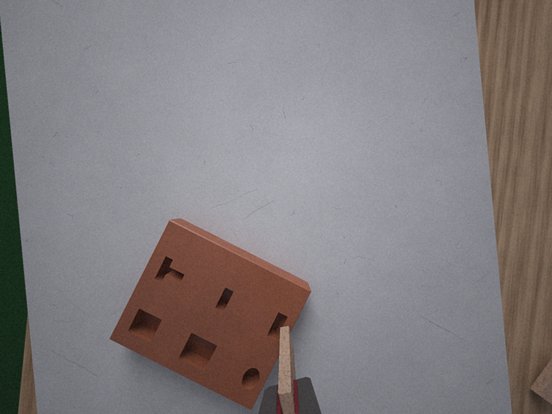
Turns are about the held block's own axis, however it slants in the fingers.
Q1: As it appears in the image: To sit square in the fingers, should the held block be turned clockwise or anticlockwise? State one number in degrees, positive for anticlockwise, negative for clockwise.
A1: 5
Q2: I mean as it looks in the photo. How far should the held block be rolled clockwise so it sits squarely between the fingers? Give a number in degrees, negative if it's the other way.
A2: -5
